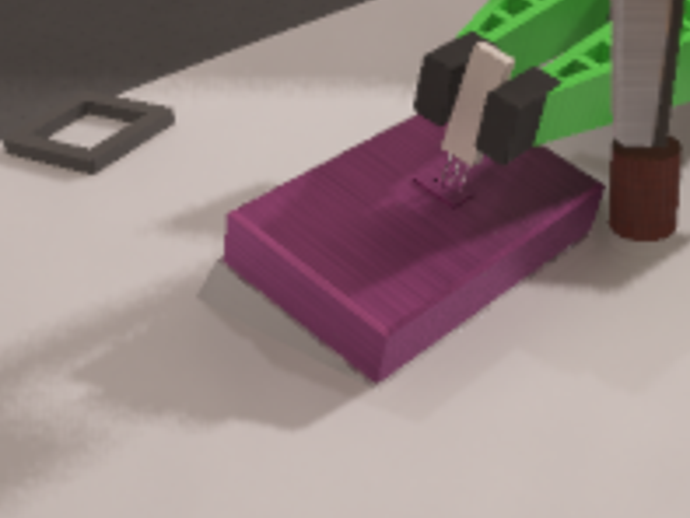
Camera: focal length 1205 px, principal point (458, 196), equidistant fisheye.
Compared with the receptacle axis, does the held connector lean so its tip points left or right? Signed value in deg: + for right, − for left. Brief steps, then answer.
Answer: Tip at (451, 184)
30 mm back along its center line: (489, 69)
If it were straight, that would be at (477, 73)
The difference has a component of 10.7 px right
At about 4.73 px/mm, that's 10.7 / 4.73 = 2.3 mm
Its rear end leans asin(2.3 / 30) = 4° that way, so its tip points left
Answer: -4

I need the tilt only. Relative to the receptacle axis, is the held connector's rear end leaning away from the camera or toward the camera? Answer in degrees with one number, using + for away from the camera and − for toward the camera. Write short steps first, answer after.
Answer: Tip at (451, 184)
30 mm back along its center line: (489, 69)
If it were straight, that would be at (477, 73)
The difference has a component of 8.2 px away from the camera
At about 2.5 px/mm, that's 8.2 / 2.5 = 3.3 mm
Its rear end leans asin(3.3 / 30) = 6° that way, so its tip points toward the camera
Answer: 6

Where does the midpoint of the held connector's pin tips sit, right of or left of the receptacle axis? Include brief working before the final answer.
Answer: Tip at (451, 184), receptacle at (443, 185)
Gap along the axis ≈ 2.1 mm
Pushed straight in, it lands at (449, 191)
Its miss has a component of 6.9 px right
Scale that way ≈ 4.42 px/mm
Offset = 6.9 / 4.42 = 1.6 mm
Answer: right

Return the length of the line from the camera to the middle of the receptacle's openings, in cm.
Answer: 27.3 cm
